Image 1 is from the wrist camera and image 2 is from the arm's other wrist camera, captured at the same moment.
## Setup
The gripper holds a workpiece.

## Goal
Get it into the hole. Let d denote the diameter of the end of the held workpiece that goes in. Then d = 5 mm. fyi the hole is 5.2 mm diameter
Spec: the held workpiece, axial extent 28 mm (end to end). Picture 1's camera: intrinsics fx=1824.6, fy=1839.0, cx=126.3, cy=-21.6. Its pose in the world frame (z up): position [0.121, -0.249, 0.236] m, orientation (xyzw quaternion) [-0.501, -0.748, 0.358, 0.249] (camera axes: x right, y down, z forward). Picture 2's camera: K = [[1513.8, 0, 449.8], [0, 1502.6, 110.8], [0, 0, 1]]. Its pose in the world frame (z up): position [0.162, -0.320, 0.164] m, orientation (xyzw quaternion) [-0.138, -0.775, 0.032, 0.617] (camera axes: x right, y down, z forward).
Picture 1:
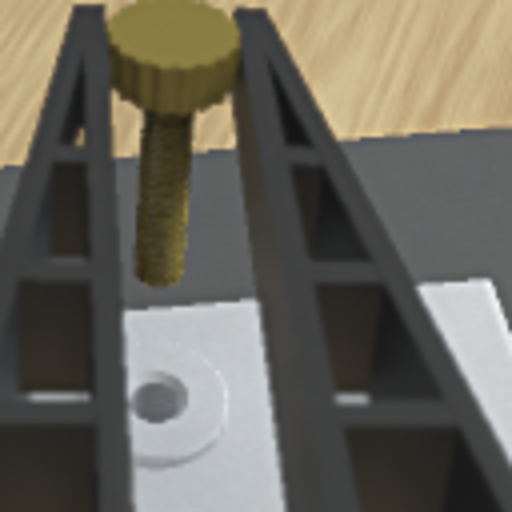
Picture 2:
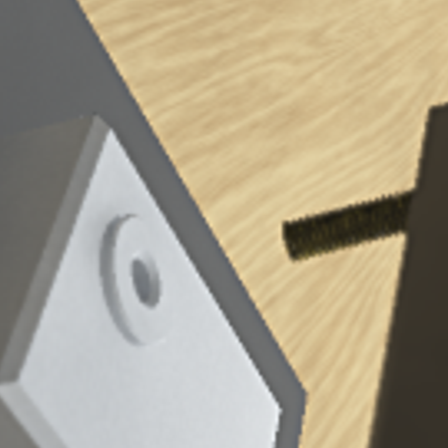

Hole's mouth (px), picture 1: (154, 397)
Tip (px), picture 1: (158, 272)
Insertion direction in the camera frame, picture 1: [-0.01, 0.78, 0.62]
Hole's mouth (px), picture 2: (146, 278)
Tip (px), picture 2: (288, 242)
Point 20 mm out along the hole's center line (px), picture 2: (309, 244)
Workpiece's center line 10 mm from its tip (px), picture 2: (374, 220)
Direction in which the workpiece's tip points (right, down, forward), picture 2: [-0.96, 0.26, 0.12]
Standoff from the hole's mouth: 17.3 mm
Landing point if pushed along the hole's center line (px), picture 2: (148, 272)
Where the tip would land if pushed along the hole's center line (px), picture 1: (154, 388)
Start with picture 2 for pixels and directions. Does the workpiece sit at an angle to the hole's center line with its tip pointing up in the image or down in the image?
Down
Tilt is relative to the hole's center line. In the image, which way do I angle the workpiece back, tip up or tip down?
Tip up
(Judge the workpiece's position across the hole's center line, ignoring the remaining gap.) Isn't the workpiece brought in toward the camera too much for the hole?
No
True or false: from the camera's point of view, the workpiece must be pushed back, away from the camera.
False
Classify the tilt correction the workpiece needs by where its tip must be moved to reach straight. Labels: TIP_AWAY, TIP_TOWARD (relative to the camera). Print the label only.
TIP_AWAY
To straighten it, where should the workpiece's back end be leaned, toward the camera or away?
It should be leaned toward the camera.
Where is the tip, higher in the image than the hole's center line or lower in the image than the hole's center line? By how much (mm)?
0.7 mm higher
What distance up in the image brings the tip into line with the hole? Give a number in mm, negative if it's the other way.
-0.7
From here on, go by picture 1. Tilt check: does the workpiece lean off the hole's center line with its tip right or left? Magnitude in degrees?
1° left
